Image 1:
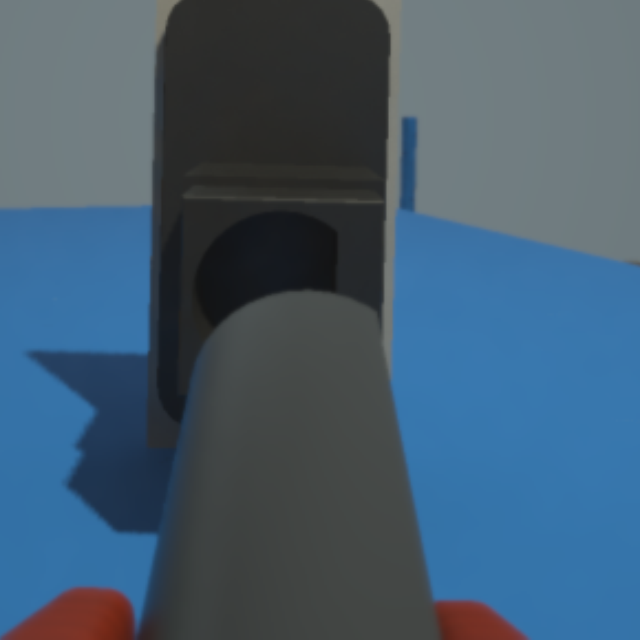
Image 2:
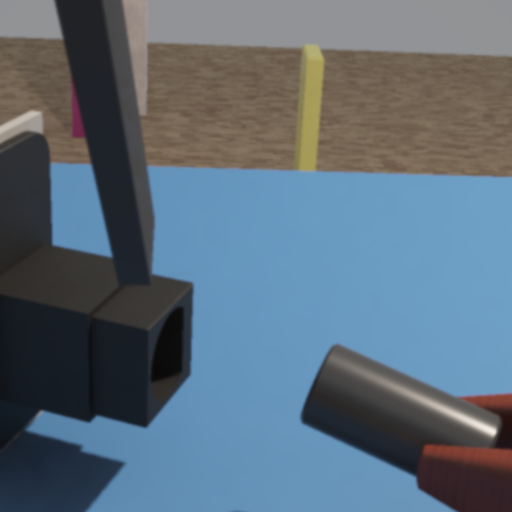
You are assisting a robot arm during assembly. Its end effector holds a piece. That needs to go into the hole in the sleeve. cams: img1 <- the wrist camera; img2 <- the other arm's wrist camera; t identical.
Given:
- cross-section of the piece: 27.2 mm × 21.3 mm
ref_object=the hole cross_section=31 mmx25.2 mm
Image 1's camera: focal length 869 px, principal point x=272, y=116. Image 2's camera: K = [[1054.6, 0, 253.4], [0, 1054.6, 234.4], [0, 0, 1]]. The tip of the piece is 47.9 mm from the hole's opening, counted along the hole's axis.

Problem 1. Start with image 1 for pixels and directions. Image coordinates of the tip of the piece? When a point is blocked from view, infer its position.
x=305, y=391
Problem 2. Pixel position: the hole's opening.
x=280, y=299
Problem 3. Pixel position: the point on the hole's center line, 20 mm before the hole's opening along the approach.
x=279, y=329
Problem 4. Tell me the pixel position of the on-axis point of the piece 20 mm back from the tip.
x=308, y=506
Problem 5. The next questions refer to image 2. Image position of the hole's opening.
x=171, y=353
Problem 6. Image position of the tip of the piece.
x=316, y=381
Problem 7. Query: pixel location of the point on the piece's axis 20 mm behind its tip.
x=376, y=409
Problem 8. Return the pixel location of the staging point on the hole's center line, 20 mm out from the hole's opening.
x=229, y=367
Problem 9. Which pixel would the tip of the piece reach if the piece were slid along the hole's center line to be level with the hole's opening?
x=175, y=349
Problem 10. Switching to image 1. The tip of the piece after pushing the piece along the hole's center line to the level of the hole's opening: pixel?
x=300, y=300
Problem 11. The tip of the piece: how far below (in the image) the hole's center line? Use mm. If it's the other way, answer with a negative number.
0
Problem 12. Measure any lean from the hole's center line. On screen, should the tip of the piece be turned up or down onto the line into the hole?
down
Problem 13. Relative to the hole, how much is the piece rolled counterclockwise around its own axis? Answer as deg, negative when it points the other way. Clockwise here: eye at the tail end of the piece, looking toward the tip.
0
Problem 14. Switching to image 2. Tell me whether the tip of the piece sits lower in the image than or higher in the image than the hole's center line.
higher
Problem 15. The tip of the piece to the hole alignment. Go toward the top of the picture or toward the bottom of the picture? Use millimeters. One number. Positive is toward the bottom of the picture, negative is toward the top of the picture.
2
